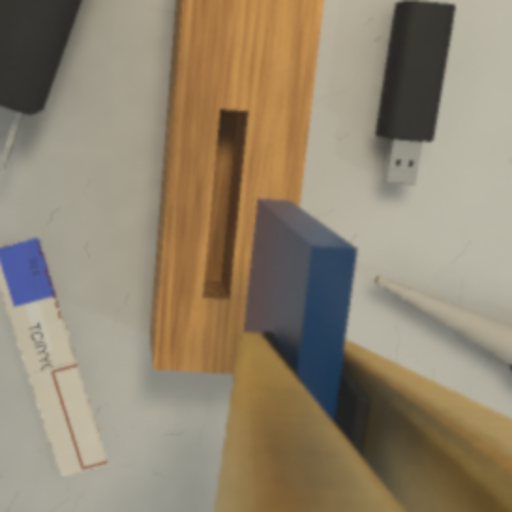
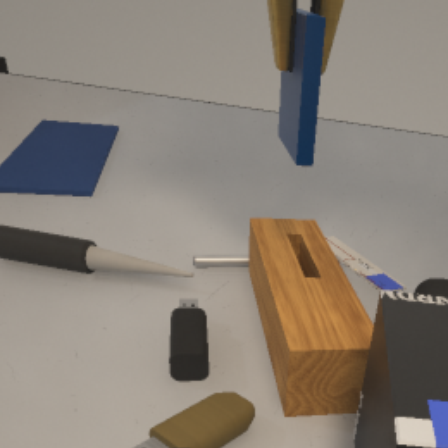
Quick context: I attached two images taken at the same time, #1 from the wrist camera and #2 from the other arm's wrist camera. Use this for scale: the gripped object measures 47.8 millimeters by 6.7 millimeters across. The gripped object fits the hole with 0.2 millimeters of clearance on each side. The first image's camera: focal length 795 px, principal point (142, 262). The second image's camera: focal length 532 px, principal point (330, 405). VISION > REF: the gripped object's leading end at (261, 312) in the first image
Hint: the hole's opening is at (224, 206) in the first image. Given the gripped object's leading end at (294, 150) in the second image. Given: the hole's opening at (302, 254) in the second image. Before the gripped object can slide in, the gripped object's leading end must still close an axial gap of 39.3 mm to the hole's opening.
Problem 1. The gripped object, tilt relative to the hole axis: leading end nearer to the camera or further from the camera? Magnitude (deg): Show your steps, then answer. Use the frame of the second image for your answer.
If it were straight, the gripped object would be seen about 77° from end-on
It's seen about 77° from end-on
Its back end leans 77 - 77 = 0°
So: 0°

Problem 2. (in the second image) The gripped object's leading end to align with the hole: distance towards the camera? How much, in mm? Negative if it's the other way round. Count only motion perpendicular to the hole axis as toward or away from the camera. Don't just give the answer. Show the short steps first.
Leading end at (294, 150), hole at (302, 254)
Gap along the axis ≈ 39.3 mm
Pushed straight in, it lands at (288, 240)
Its miss has a component of 12.4 px further from the camera
Scale that way ≈ 0.84 px/mm
Offset = 12.4 / 0.84 = 14.8 mm
So: 14.8
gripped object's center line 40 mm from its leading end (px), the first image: (303, 383)
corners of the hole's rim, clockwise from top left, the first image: (219, 108), (248, 110), (229, 299), (202, 297)
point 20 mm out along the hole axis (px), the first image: (236, 220)
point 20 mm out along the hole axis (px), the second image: (306, 209)
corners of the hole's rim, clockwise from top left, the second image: (286, 233), (300, 234), (321, 277), (304, 277)
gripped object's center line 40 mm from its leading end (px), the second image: (301, 36)
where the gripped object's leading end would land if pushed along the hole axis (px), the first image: (234, 269)
